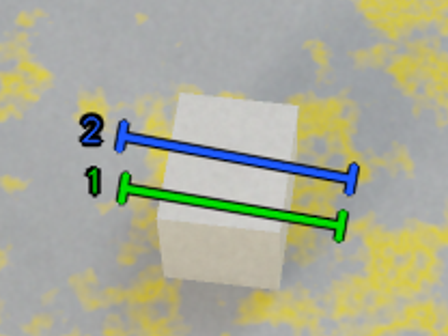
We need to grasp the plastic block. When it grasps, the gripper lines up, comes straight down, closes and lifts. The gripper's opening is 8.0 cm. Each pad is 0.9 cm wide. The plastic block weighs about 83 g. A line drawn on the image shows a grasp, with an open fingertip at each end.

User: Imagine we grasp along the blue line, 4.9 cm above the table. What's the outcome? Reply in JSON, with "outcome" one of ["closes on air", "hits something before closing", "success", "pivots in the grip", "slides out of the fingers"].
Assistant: {"outcome": "closes on air"}
